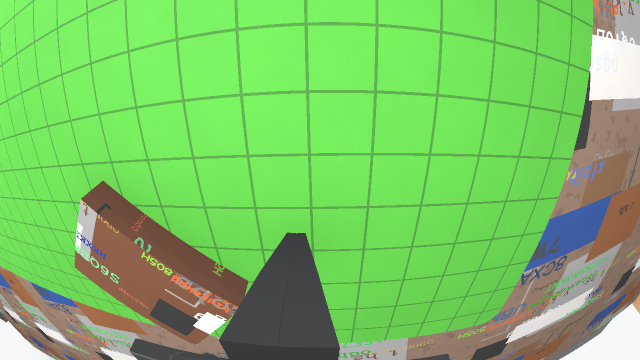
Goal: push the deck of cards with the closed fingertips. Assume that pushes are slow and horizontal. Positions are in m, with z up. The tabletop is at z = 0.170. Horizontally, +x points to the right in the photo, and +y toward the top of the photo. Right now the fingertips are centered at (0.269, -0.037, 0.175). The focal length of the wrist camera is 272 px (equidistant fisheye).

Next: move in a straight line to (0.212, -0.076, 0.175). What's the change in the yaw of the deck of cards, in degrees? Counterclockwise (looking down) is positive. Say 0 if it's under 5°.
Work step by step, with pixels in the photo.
The push goes from (297, 245) to (204, 290).
In the photo, it goes mostly left.
The center of mass is at (149, 276). Projected to the push's height, it's at (152, 271).
The push's line passes below the center of mass.
Pushing left, below the center of mass, turns it clockwise.
Answer: -26

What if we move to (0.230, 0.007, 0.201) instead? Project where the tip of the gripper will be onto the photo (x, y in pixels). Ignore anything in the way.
(169, 187)

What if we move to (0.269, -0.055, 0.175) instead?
(299, 272)

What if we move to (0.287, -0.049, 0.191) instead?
(336, 288)

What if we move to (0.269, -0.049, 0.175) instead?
(298, 263)
